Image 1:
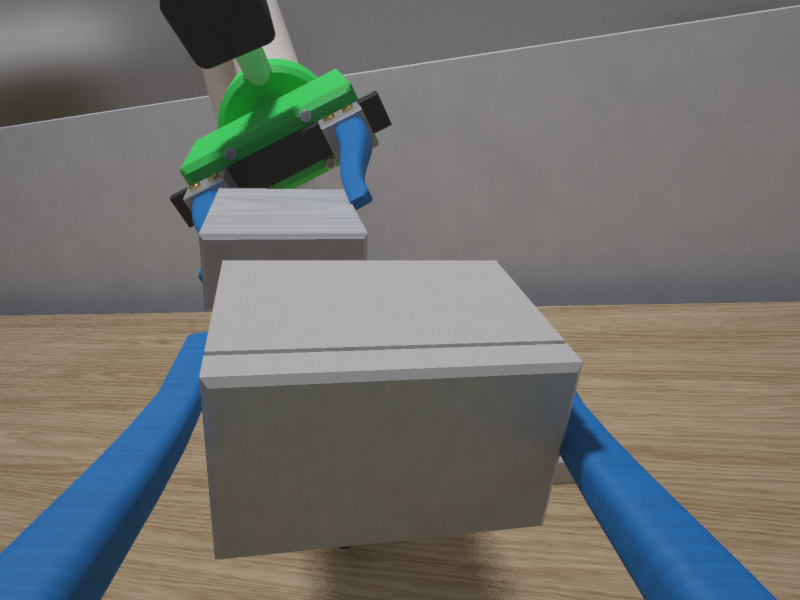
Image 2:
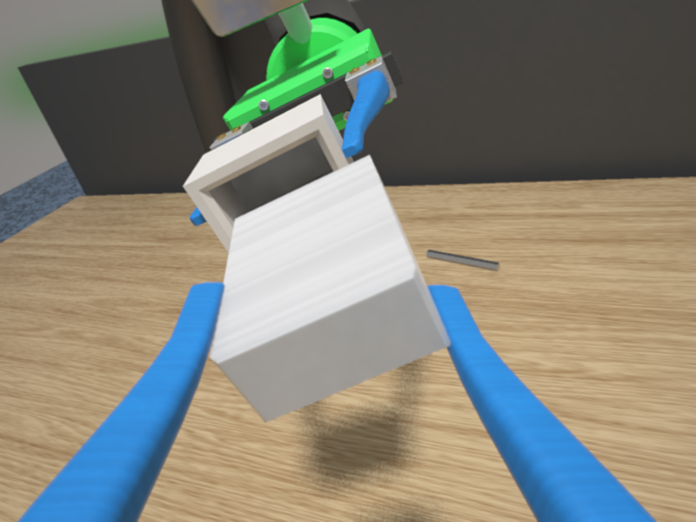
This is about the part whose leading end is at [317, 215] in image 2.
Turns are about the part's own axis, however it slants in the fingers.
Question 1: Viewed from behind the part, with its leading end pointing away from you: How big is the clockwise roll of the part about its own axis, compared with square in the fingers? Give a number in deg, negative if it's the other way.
-28

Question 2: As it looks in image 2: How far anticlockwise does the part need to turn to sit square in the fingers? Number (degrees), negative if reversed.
-28

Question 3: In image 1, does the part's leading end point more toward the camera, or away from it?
Toward
